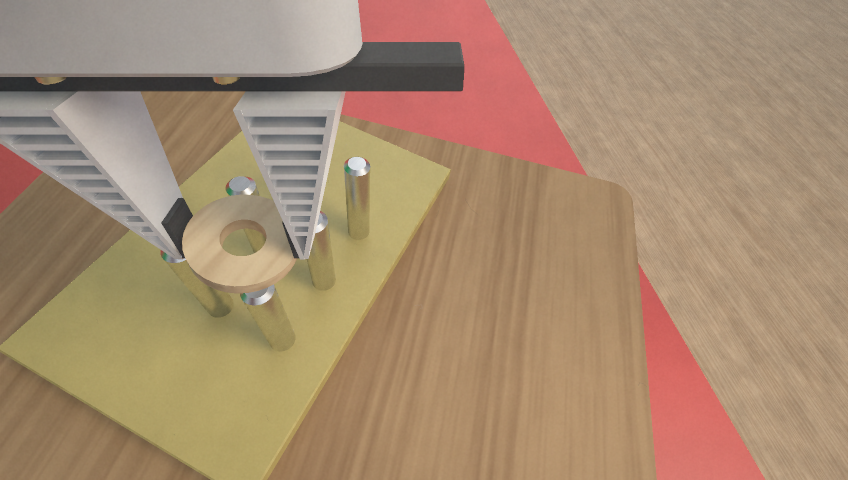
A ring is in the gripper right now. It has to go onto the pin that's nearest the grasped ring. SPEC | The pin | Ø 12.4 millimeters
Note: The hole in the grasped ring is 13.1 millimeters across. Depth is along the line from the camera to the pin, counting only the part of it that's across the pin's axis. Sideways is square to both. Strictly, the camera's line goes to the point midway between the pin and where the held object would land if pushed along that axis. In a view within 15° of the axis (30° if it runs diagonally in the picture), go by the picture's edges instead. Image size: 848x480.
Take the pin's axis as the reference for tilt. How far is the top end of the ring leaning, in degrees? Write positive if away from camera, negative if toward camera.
-4°
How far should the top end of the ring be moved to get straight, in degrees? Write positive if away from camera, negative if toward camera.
+4°
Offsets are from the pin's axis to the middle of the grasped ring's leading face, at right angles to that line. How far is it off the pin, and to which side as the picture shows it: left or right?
2.7 mm to the right
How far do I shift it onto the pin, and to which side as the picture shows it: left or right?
2.7 mm to the left
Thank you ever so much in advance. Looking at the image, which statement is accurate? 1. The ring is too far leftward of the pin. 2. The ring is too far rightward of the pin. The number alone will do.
2
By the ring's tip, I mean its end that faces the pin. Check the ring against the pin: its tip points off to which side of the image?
Left
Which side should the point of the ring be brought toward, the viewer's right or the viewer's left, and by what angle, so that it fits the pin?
The viewer's right, 6°
